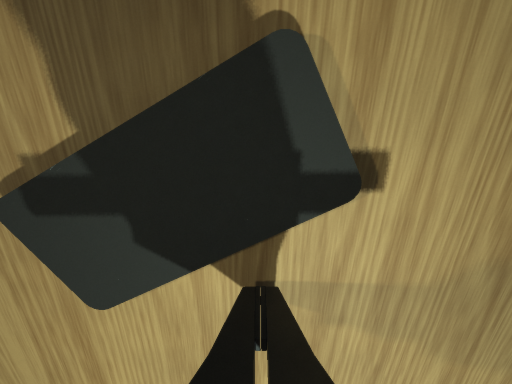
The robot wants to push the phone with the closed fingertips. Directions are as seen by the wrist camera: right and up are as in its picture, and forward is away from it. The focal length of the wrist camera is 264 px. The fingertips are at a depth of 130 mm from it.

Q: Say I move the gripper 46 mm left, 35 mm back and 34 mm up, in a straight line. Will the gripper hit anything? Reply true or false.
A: false

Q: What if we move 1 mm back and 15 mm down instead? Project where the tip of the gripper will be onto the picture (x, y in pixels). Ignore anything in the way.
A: [260, 323]

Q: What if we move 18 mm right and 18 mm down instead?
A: [296, 328]
